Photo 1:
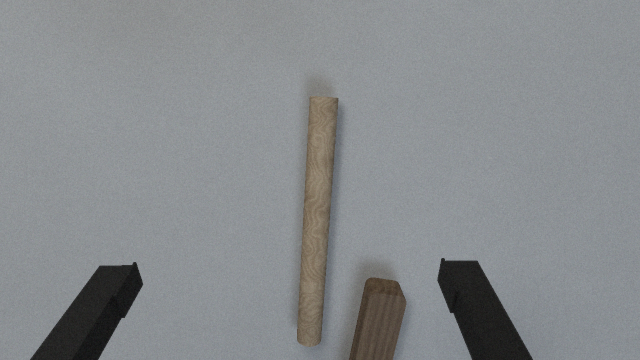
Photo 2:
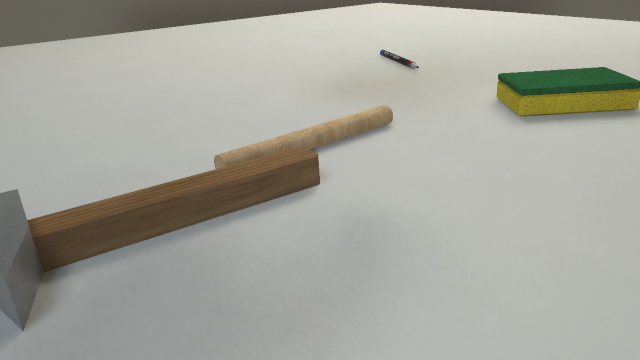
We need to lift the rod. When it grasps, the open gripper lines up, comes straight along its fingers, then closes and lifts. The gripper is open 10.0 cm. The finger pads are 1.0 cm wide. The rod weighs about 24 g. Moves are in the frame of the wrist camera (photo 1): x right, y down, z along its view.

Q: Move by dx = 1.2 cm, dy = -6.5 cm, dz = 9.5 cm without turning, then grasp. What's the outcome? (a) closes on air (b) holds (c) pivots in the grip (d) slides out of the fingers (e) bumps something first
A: d

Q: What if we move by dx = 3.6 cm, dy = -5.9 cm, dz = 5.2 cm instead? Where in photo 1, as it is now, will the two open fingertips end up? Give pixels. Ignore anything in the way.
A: (268, 121) and (479, 118)

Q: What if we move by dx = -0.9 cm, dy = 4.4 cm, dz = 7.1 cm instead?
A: (189, 323) and (379, 320)

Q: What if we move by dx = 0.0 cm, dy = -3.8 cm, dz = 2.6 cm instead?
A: (170, 163) and (418, 160)

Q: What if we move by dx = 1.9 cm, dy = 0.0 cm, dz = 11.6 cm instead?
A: (256, 228) and (410, 226)

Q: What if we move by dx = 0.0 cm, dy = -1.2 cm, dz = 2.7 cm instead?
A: (171, 226) and (418, 223)

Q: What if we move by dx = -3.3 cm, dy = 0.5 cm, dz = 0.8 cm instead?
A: (58, 281) and (339, 277)

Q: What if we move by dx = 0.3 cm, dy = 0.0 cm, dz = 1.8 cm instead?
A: (169, 261) and (430, 257)

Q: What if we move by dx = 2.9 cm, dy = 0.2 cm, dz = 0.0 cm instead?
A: (228, 278) and (526, 274)
